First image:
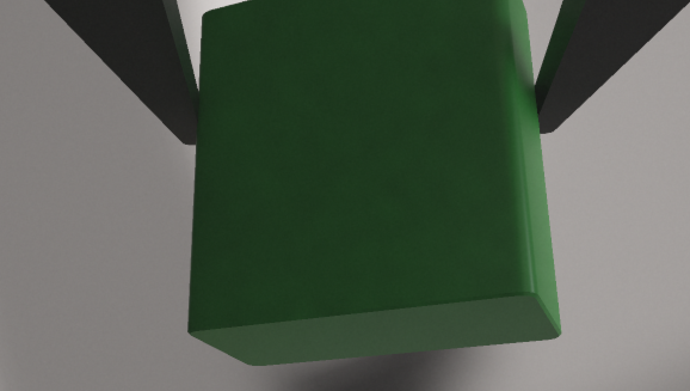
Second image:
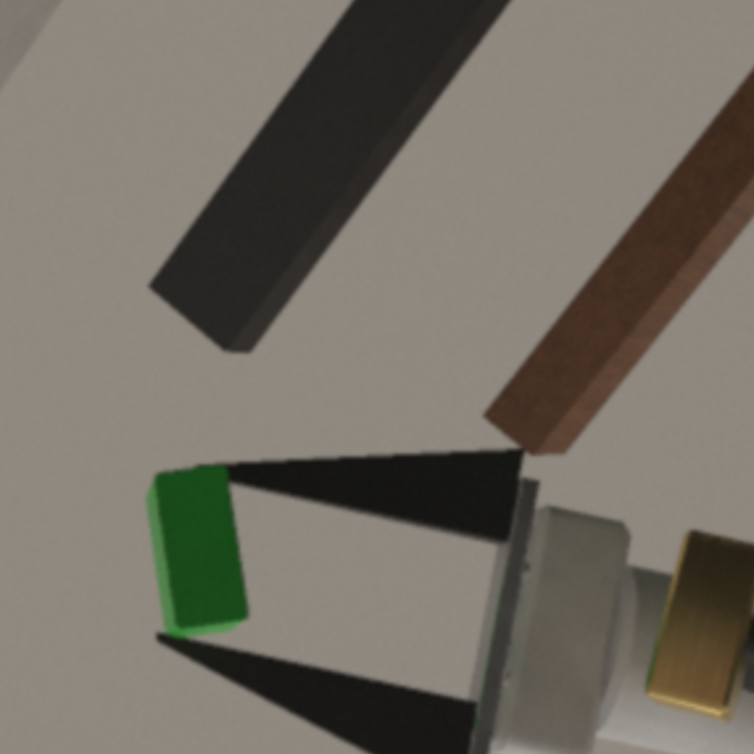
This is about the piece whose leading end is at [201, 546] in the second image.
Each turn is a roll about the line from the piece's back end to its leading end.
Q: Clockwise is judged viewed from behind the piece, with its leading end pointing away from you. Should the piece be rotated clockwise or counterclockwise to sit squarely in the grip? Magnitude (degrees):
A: Counterclockwise, 20°
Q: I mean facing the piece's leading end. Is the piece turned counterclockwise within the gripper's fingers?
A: Yes
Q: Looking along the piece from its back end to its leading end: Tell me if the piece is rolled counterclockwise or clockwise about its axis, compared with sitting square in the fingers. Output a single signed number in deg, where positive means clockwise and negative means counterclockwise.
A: 20
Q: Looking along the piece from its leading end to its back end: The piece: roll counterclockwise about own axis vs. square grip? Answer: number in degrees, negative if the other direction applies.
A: 20
